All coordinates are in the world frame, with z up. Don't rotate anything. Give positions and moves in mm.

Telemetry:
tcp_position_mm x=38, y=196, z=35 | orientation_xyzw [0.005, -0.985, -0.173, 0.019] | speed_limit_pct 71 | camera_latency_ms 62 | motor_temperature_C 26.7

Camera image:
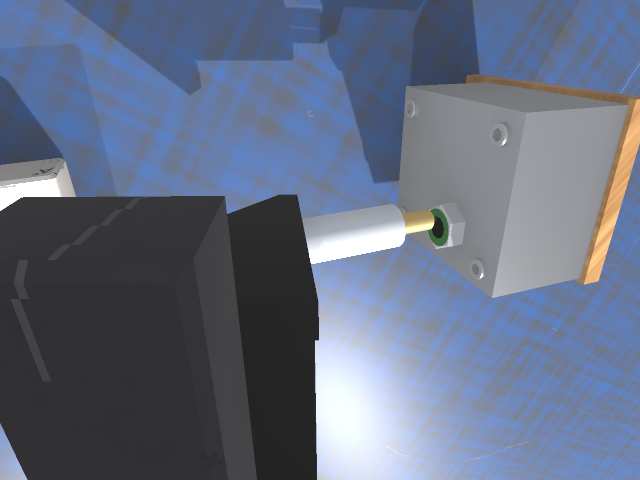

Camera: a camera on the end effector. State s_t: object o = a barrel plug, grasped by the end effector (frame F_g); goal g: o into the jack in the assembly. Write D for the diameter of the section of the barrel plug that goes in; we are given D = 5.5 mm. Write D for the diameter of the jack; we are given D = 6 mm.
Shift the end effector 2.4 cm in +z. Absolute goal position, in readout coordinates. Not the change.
x=38, y=196, z=59
